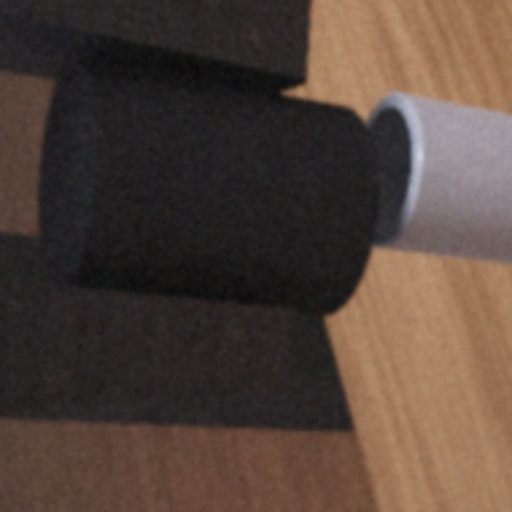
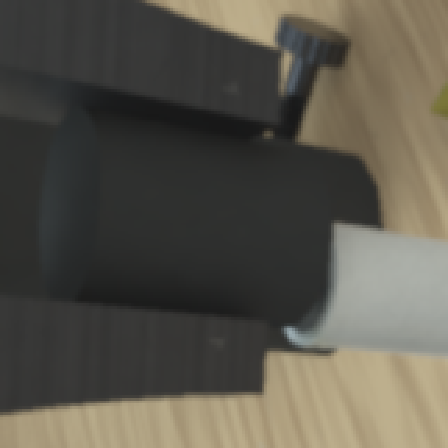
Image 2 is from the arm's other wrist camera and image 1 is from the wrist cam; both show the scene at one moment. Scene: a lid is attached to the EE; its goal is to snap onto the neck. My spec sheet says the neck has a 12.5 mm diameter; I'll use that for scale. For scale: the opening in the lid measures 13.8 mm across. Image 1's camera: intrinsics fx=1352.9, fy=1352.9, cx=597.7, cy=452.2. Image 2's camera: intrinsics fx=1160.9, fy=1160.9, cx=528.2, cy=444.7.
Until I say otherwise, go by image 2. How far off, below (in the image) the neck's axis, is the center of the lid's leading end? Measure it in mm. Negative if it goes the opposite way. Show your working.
Leading end at (292, 241), neck at (305, 282)
Gap along the axis ≈ 2.9 mm
Pushed straight on, it lands at (319, 245)
Its miss has a component of 39.0 px toward the top of the picture
Scale that way ≈ 10.25 px/mm
Offset = 39.0 / 10.25 = 3.8 mm
Final answer: -3.8

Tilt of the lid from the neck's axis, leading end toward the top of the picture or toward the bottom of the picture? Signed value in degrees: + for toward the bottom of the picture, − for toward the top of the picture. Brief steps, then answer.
Leading end at (292, 241)
20 mm back along its center line: (78, 209)
If it were straight, that would be at (78, 209)
The difference has a component of 0.0 px toward the top of the picture
At about 11.87 px/mm, that's 0.0 / 11.87 = 0.0 mm
Its rear end leans asin(0.0 / 20) = 0° that way
Final answer: 0
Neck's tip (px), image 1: (383, 170)
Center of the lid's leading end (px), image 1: (334, 212)
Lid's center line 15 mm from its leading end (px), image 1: (147, 186)
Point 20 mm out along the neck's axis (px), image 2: (100, 257)
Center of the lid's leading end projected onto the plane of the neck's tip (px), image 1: (367, 216)

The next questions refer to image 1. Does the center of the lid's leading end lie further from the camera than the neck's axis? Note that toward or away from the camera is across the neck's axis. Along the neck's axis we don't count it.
Yes

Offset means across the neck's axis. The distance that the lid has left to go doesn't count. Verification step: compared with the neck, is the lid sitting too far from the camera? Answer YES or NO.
YES
